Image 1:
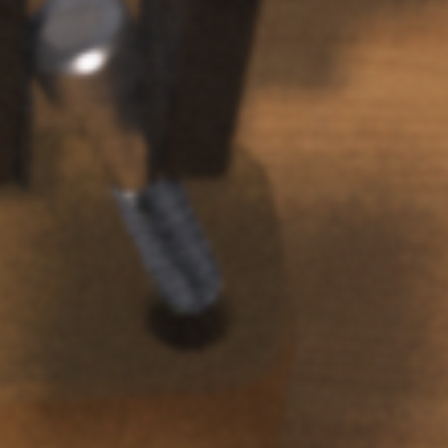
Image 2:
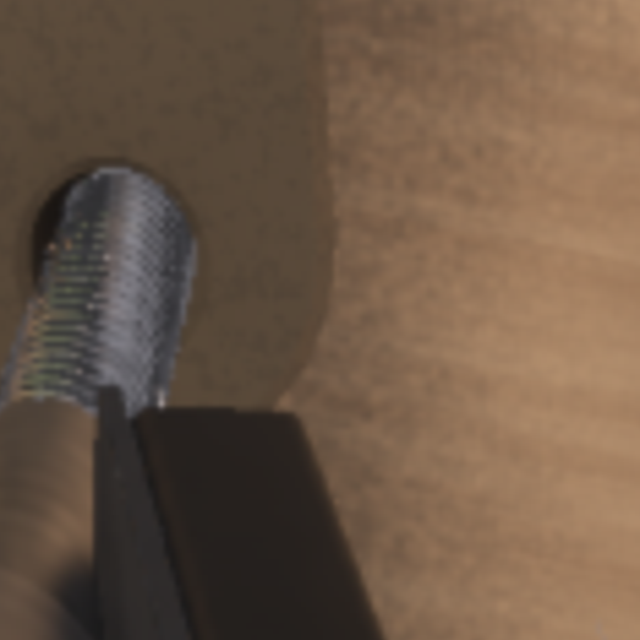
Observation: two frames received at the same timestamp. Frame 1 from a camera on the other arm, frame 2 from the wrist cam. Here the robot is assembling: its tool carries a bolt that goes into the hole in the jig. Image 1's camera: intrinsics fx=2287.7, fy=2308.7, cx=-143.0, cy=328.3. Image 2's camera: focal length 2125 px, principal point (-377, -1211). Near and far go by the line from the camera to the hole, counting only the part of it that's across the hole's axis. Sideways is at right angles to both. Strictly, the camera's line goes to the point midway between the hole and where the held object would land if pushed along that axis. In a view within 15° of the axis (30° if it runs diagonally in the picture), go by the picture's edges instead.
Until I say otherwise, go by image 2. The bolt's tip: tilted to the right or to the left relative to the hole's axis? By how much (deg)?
19° right
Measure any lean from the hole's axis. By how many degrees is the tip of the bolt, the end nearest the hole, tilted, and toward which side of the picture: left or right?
19° to the right
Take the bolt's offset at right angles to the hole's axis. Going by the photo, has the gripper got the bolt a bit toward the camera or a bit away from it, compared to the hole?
A bit toward the camera, 2 mm.
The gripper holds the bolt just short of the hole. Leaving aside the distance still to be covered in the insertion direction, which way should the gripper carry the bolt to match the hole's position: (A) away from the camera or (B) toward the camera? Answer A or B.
A
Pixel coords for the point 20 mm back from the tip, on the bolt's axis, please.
(74, 426)
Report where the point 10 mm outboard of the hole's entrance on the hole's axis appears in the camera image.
(147, 346)
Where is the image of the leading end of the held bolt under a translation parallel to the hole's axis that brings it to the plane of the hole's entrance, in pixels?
(120, 220)
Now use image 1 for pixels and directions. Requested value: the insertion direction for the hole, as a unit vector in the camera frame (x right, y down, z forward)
[0.04, 0.65, 0.76]
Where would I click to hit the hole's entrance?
(187, 315)
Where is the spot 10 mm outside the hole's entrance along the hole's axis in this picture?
(193, 260)
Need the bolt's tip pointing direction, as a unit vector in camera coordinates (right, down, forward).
[0.37, 0.55, 0.75]
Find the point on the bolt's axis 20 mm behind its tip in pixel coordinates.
(147, 190)
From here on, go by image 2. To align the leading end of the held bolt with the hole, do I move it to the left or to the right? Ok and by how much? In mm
2 mm left
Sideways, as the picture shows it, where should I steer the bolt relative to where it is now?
Further left
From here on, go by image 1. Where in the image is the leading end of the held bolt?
(191, 287)
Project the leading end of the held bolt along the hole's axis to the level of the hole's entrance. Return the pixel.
(190, 300)
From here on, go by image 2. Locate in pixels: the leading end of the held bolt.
(128, 238)
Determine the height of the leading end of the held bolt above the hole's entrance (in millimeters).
2
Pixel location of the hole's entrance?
(111, 265)
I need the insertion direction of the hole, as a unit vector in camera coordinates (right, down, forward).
[0.02, 0.23, 0.97]
